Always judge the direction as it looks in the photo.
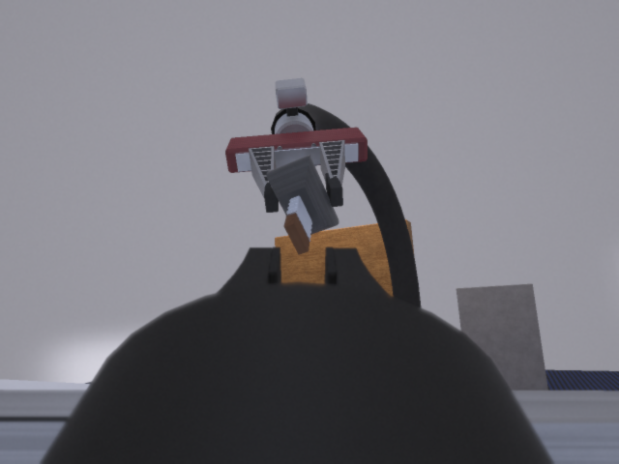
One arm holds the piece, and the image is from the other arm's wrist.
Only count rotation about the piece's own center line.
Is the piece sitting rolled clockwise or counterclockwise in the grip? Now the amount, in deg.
20° counterclockwise
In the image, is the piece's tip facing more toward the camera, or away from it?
toward
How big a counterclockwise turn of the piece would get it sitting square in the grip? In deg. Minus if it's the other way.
-20
